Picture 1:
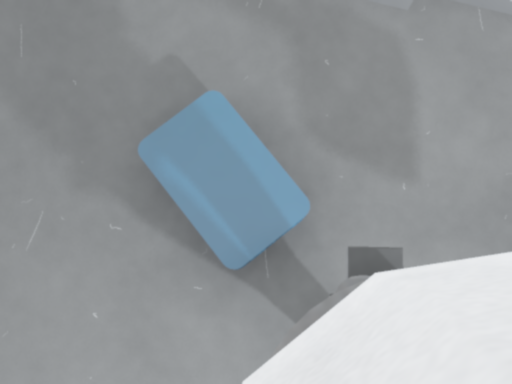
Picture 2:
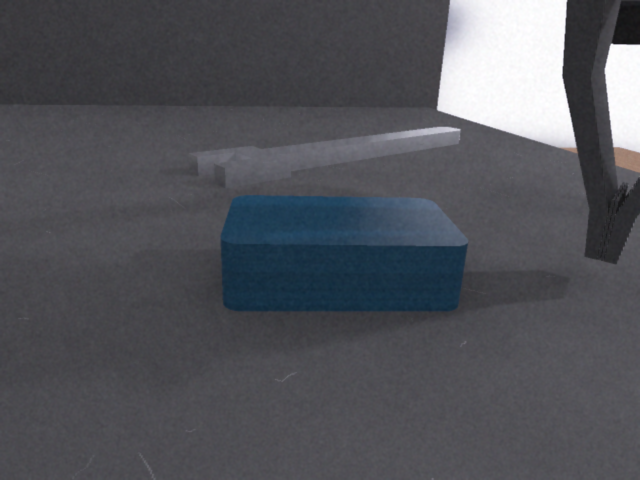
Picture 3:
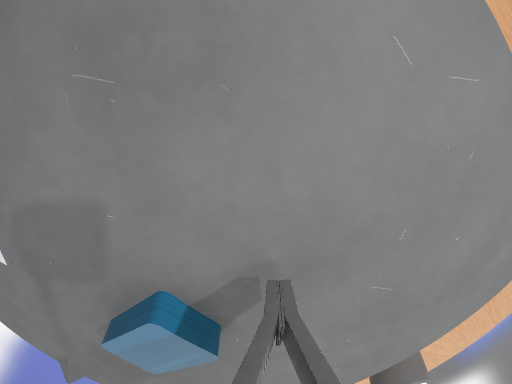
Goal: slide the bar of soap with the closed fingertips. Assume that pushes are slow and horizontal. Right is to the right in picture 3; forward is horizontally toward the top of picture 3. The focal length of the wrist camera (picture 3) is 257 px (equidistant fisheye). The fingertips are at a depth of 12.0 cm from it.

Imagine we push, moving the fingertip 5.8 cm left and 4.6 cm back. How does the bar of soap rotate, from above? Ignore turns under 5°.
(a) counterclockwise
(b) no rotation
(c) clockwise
b

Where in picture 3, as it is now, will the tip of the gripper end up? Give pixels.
(181, 332)

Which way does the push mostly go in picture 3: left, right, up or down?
left

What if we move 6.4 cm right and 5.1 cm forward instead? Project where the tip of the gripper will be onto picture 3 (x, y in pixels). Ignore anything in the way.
(426, 204)

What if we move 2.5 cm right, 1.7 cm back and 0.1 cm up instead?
(321, 311)

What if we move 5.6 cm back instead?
(272, 343)

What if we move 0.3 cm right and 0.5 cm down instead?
(283, 284)
